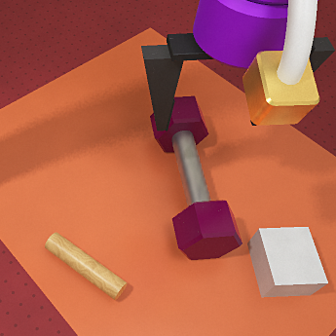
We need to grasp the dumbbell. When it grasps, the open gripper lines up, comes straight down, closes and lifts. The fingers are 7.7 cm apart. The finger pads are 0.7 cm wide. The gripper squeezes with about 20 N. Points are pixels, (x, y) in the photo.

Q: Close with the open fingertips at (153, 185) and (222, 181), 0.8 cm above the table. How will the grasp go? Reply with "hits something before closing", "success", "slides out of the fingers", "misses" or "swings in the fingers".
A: success
